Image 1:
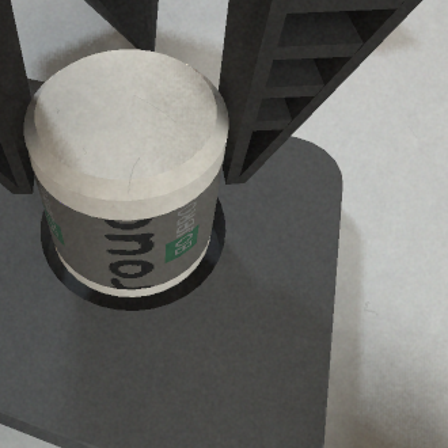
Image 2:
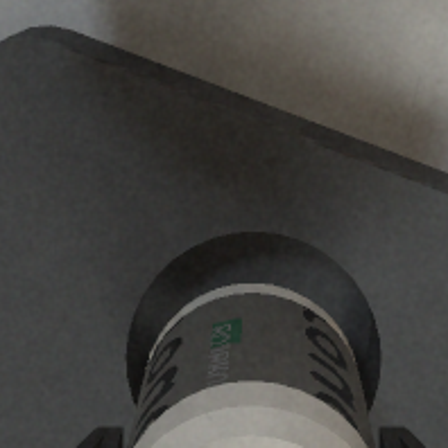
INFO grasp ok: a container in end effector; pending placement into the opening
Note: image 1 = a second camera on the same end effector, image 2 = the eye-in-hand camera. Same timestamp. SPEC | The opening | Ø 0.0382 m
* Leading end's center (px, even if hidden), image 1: (132, 226)
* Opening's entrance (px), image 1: (132, 220)
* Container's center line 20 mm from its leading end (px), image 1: (128, 164)
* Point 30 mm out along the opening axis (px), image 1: (128, 121)
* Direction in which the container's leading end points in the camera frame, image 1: [0.02, 0.66, 0.75]
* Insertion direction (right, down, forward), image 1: [0.02, 0.66, 0.75]
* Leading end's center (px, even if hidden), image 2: (252, 382)
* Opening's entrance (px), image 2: (253, 358)
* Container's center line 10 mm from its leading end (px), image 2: (251, 424)
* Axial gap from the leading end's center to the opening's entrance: 0.0019 m
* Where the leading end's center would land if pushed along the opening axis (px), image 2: (252, 375)
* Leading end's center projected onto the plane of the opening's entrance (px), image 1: (132, 231)

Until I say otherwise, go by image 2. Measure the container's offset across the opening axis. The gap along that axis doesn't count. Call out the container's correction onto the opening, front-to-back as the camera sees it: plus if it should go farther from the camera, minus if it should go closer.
-2.5 mm

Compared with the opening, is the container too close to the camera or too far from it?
Too far

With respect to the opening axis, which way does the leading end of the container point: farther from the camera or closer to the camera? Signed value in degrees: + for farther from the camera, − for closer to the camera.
0
